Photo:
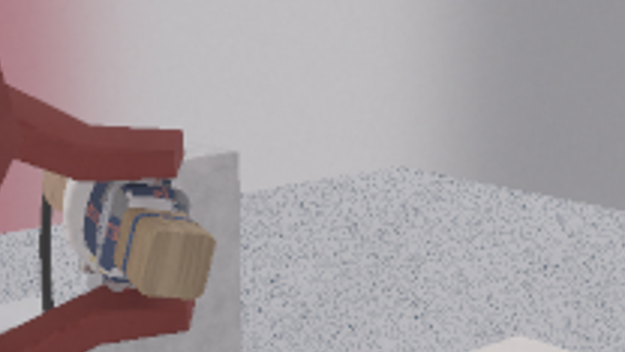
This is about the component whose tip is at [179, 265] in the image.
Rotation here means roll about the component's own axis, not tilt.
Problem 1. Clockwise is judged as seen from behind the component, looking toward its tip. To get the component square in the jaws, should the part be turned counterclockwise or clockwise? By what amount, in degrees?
18° clockwise
